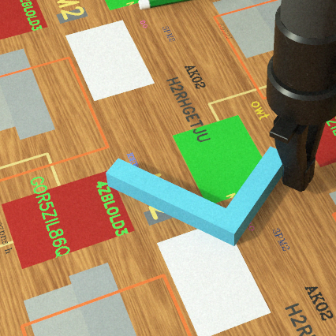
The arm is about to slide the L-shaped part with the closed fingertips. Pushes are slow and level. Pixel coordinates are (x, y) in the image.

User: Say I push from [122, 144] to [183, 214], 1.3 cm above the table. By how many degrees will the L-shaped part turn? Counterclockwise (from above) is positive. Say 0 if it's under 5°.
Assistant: 34
